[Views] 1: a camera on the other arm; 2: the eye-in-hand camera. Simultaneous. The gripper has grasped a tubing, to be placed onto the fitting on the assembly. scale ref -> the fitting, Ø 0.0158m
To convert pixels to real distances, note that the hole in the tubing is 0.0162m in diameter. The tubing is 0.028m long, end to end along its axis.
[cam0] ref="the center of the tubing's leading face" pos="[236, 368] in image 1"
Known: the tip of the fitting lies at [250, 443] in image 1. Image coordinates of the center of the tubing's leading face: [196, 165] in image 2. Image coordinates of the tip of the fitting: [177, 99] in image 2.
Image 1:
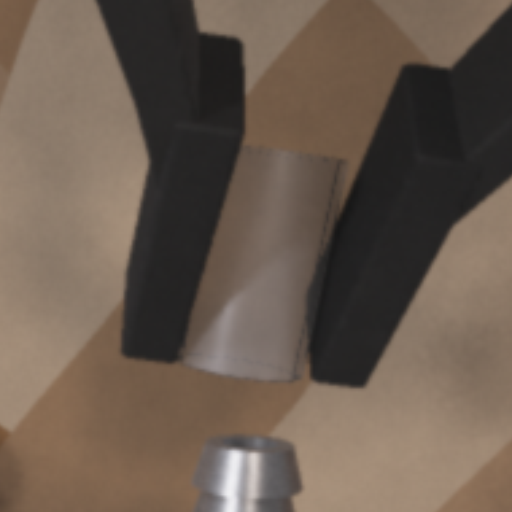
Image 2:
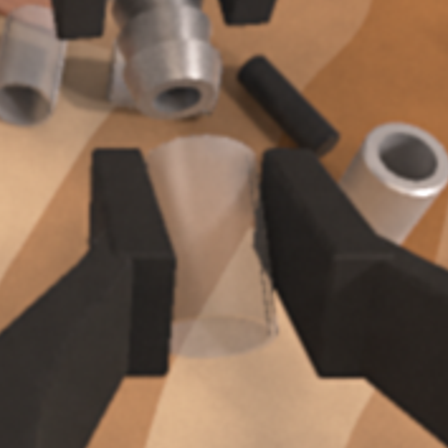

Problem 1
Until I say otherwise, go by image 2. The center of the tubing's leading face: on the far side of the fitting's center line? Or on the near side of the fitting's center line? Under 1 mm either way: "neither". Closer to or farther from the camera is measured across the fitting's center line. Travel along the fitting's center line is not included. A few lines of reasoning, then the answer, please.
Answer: Image 2: leading end at [196, 165], fitting at [177, 99]
Image 1: leading end at [236, 368], fitting at [250, 443]
Let g be the gap along the axis, d the offset away from image 2's camera, and s the offset to the right in image 2
s ≈ 0.9 mm
In image 2 it looks 10.7 mm out along the axis: 0.87 g + 0.5 d = 10.7
In image 1 it looks -2.7 mm across the axis (right is positive): -0.43 d - 0.9 s = -2.7
Solving: g = 9.8 mm, d = 4.4 mm
Answer: far side
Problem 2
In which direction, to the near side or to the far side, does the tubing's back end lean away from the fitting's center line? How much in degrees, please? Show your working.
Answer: If it were straight, the tubing would be seen about 64° from end-on
It's seen about 60° from end-on
Its back end leans 64 - 60 = 4° to the near side, so its leading end points to the far side
Answer: near side, 4°
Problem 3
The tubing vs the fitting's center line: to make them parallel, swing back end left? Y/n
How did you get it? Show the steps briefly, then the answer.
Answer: Leading end at [196, 165]
20 mm back along its center line: [207, 282]
If it were straight, that would be at [221, 284]
The difference has a component of 13.1 px left
At about 6.84 px/mm, that's 13.1 / 6.84 = 1.9 mm
Its back end leans asin(1.9 / 20) = 5° that way, so its leading end points right
Answer: no
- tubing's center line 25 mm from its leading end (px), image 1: [273, 180]
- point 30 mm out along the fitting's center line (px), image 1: [268, 218]
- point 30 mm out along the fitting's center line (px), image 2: [213, 276]
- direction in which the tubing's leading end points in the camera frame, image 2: [0.00, -0.87, 0.49]
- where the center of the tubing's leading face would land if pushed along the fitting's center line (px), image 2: [185, 111]
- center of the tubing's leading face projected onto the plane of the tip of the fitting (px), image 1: [231, 437]
